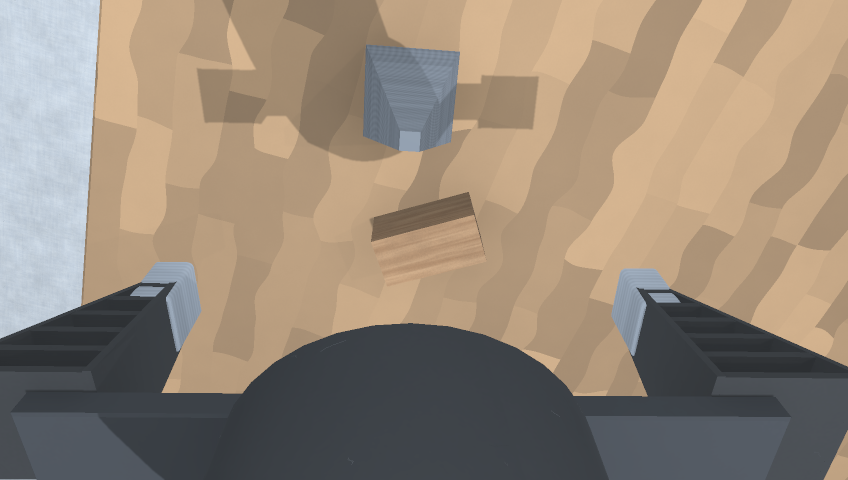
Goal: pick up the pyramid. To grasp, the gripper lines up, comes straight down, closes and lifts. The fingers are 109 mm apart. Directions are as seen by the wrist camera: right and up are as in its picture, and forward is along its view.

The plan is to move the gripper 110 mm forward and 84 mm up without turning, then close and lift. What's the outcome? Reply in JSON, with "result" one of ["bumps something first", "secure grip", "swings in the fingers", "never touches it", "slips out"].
{"result": "never touches it"}
